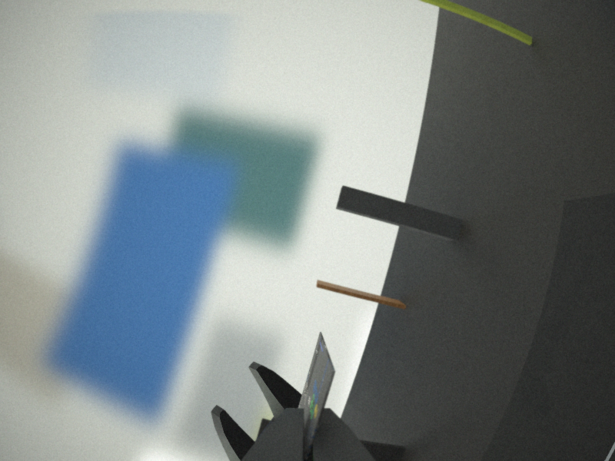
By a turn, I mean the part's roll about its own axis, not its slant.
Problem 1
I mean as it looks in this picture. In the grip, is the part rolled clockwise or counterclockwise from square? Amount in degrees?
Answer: clockwise, 15°
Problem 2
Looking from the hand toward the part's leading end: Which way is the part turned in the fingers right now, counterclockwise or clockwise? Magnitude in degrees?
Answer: clockwise, 15°
